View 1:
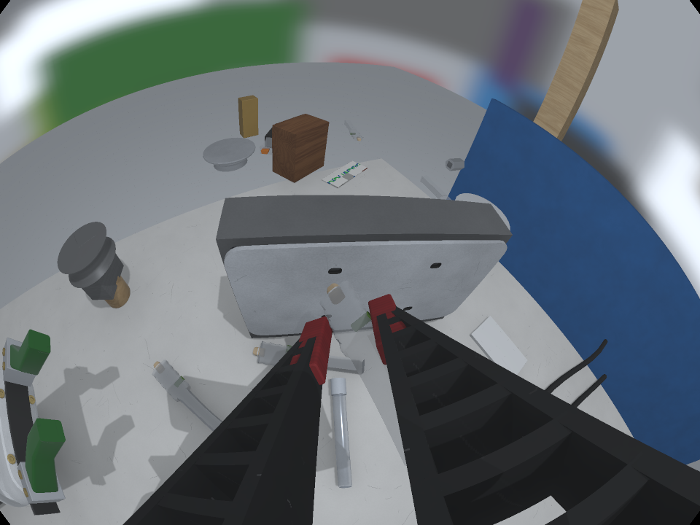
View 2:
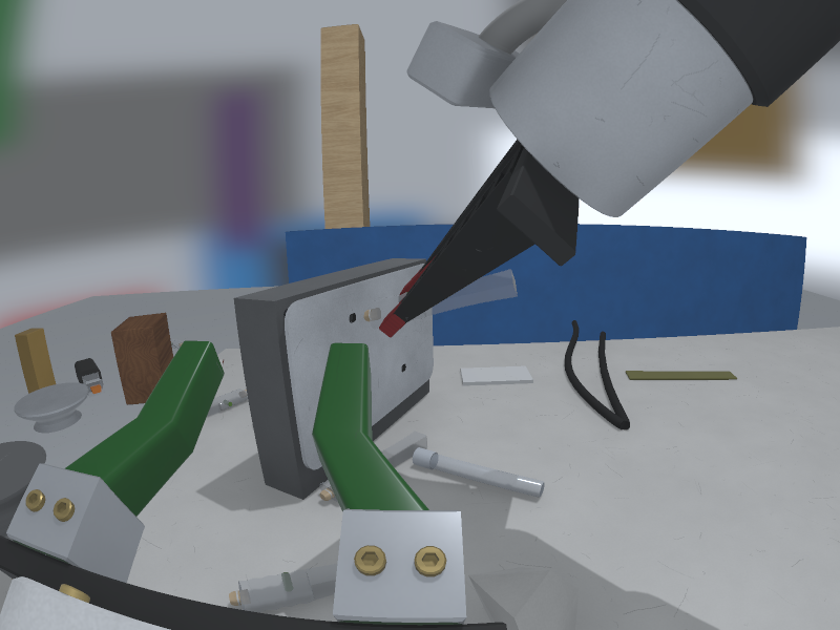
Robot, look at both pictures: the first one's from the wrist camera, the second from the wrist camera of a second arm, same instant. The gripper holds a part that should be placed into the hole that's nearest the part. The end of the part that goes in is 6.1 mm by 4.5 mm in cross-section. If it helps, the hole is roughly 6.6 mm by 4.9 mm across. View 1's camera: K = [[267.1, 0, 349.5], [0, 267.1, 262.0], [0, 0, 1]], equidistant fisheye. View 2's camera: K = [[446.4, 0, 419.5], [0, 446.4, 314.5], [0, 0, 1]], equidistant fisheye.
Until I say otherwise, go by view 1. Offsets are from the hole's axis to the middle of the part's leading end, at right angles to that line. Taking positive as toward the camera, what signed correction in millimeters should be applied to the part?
-3 mm
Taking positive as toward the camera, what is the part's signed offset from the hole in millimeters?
+3 mm
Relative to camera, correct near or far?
Far
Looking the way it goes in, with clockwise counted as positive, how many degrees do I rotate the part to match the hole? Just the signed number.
+42
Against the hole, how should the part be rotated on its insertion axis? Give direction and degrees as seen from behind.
Clockwise 42°
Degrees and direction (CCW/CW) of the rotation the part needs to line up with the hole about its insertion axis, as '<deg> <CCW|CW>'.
42 CW
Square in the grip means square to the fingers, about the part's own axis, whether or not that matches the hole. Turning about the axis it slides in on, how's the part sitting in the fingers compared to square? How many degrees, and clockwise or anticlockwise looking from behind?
18 degrees anticlockwise
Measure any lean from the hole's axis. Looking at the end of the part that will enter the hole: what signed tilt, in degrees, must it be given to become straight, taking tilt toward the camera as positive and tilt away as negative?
12°
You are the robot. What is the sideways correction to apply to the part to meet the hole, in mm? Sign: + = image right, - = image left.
+3 mm
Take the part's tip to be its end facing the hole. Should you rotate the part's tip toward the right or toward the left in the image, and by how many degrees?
Toward the right, 13°
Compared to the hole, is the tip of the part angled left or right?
Left.
